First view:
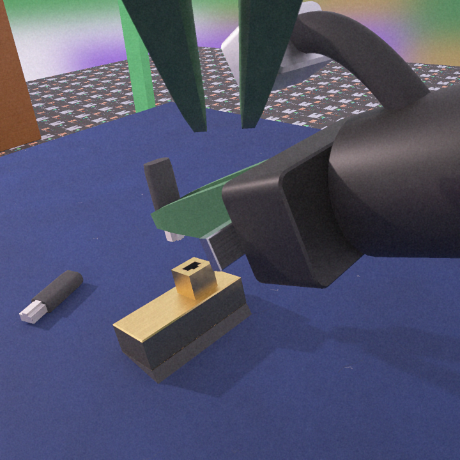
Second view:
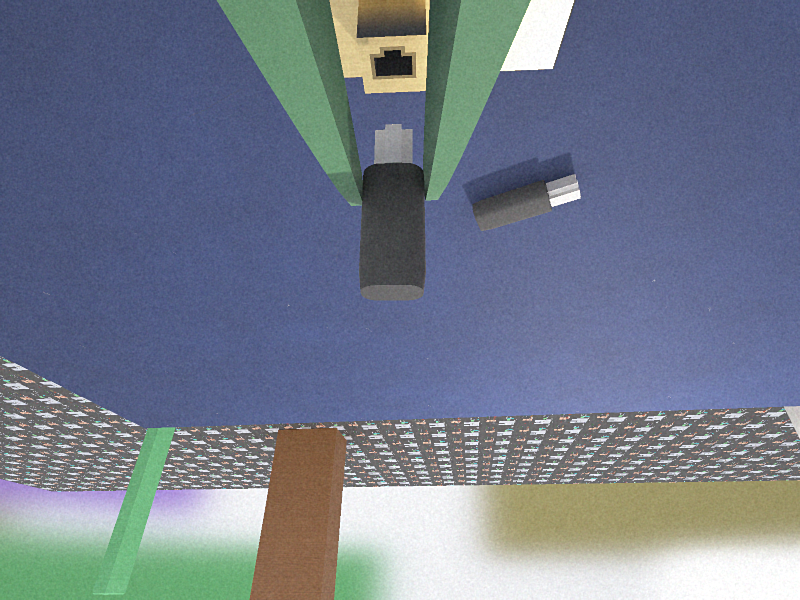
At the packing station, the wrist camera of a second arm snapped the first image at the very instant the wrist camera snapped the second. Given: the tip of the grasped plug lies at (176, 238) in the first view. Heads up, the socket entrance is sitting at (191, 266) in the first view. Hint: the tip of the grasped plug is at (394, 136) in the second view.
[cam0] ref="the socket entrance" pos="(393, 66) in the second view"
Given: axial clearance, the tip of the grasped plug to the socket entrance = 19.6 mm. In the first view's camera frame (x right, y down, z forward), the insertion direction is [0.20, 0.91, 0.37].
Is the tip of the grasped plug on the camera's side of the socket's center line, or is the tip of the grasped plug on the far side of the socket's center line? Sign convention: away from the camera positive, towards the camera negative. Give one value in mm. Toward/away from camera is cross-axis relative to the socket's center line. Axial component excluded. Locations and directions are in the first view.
8
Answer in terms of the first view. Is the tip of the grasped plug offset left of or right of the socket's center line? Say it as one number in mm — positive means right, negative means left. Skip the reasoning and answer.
-5
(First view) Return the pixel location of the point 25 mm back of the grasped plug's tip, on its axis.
(167, 204)
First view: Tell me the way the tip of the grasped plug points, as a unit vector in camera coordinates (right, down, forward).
[0.20, 0.91, 0.36]
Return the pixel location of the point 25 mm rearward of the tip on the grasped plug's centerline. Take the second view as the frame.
(393, 202)
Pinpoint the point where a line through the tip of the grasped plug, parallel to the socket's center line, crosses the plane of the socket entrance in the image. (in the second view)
(394, 90)
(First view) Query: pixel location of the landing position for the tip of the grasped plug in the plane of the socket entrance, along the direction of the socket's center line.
(183, 263)
